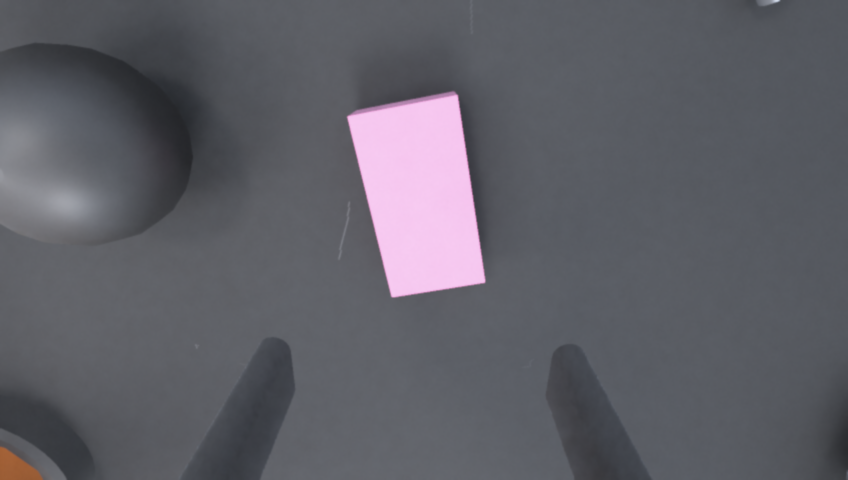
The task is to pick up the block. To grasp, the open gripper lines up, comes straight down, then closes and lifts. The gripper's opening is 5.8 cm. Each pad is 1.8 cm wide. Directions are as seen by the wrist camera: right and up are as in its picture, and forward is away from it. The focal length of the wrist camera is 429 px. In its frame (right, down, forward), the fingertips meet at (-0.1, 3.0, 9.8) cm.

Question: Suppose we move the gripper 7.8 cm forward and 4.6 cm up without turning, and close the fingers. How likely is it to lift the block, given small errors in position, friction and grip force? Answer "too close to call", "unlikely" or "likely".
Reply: likely

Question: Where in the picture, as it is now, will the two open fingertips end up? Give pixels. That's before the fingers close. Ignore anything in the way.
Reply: (352, 199) and (494, 202)

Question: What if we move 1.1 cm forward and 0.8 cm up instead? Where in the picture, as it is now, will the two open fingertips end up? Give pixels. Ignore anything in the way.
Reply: (306, 324) and (535, 329)

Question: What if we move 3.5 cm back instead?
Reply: (219, 443) and (619, 452)
